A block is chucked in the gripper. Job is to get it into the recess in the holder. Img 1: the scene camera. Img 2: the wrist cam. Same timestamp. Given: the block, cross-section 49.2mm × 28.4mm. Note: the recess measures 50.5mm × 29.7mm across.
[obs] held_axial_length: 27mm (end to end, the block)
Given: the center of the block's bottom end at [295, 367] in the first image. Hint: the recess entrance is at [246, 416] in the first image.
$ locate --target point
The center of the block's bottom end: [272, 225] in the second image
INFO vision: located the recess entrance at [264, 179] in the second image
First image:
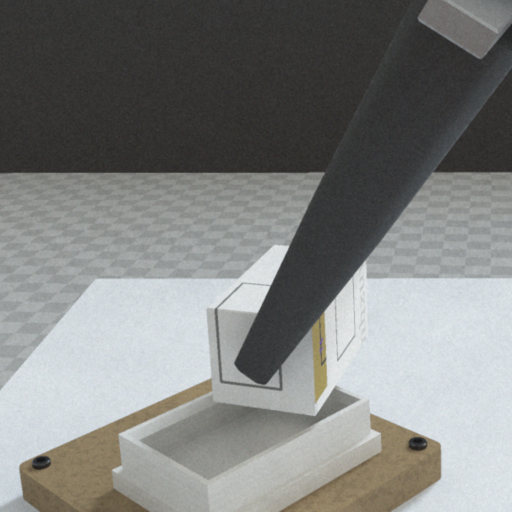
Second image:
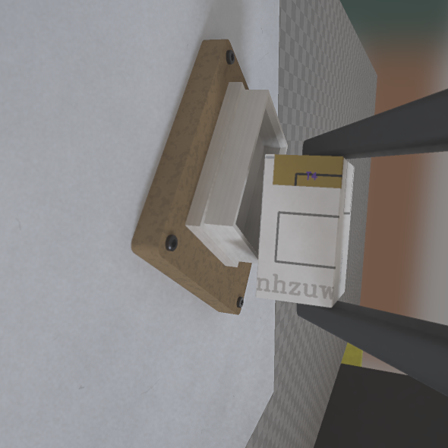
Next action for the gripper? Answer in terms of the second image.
Roll the block 26 deg clockwise, as seen from its rear end. Shift the block 17.2 mm toward the top of the picture and 8.3 mm further from the camera. Then push it straight in.

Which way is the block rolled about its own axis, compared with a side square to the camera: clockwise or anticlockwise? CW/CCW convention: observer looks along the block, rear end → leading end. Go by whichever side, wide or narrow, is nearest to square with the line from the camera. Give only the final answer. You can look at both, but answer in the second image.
anticlockwise
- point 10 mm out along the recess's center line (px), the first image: [244, 382]
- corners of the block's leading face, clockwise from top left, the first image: [278, 327], [368, 336], [315, 416], [213, 402]
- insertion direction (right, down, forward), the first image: [0.06, 0.96, 0.28]
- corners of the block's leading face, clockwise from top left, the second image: [264, 153], [287, 163], [279, 284], [255, 297]
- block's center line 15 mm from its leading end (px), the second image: [311, 228]
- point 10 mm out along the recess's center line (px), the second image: [289, 181]
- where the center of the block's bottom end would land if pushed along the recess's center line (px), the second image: [254, 223]
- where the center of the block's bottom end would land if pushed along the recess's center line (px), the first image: [296, 391]

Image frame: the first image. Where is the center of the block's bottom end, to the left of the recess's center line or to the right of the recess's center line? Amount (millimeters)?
14.2 mm right

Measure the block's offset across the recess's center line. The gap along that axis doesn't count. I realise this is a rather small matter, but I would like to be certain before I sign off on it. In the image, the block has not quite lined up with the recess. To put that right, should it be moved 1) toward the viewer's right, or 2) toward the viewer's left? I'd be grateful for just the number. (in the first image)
2
